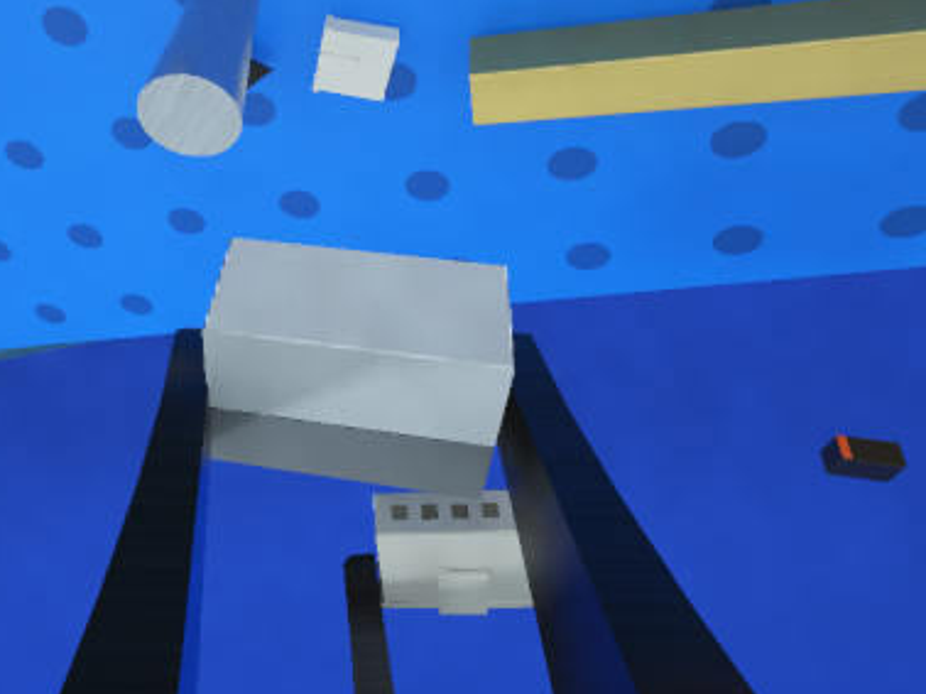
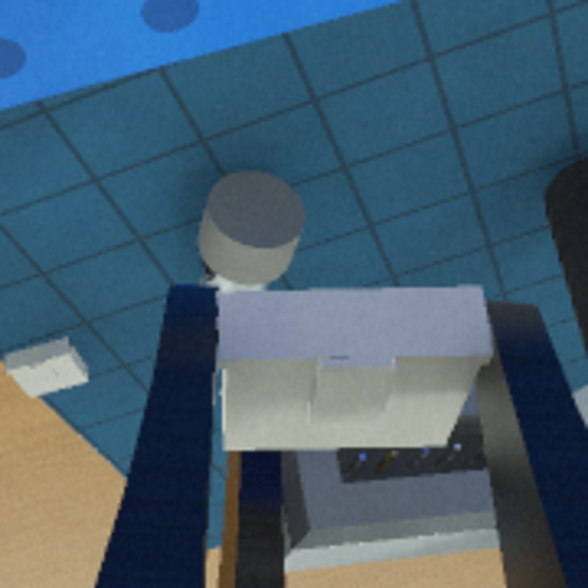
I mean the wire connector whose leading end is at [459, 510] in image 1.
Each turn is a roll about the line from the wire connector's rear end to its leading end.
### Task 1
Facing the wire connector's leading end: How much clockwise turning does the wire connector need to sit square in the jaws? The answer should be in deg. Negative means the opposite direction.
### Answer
-5
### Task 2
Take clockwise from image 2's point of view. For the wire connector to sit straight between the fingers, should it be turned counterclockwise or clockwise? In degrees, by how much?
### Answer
clockwise, 5°
